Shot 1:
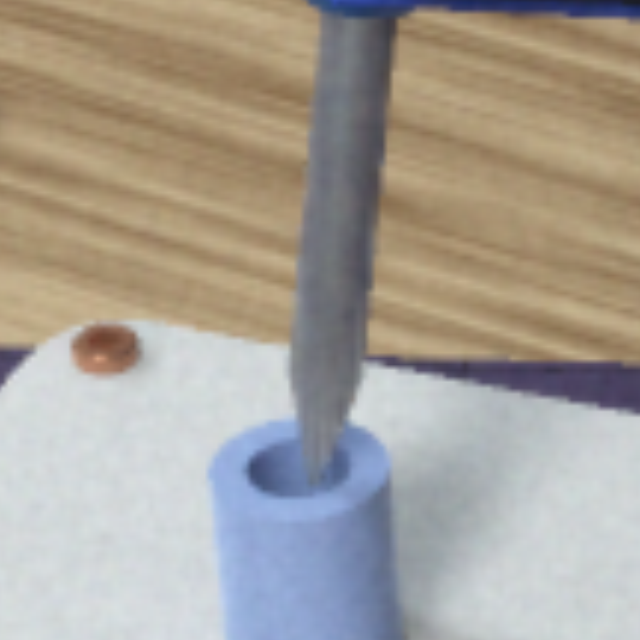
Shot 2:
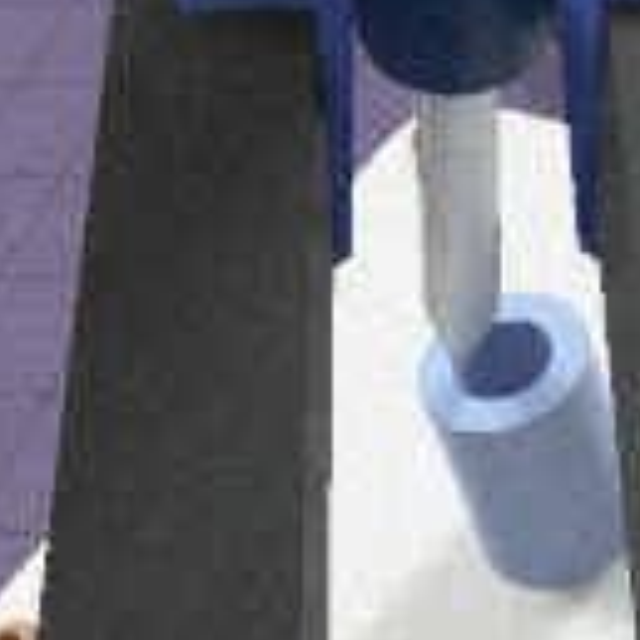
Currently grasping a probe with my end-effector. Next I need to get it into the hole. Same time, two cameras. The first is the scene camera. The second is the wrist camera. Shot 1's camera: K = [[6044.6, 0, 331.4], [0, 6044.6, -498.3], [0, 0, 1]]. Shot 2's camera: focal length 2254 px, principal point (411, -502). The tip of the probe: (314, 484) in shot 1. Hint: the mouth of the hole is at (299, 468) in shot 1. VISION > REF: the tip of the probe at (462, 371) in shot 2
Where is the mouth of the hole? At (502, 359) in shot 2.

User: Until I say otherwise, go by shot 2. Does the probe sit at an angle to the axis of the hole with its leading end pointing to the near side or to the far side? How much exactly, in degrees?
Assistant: 16 deg to the far side

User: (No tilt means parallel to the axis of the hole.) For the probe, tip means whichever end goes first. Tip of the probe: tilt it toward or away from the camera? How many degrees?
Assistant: Toward, 16°

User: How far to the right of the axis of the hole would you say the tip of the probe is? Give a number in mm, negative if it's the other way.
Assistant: -2

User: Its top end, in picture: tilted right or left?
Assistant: right

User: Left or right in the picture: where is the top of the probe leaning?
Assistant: Right
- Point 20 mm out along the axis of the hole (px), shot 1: (271, 156)
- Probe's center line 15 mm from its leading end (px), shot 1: (340, 218)
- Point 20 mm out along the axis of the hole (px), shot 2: (393, 75)
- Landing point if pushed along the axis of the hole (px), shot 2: (464, 374)
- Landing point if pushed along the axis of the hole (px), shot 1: (315, 488)

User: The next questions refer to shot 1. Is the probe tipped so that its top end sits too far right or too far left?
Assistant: right

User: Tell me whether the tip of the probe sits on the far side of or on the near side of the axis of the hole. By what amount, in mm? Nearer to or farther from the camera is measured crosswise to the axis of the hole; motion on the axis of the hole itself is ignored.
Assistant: 2 mm to the near side

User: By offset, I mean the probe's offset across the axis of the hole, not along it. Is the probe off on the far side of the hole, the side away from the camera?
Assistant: No
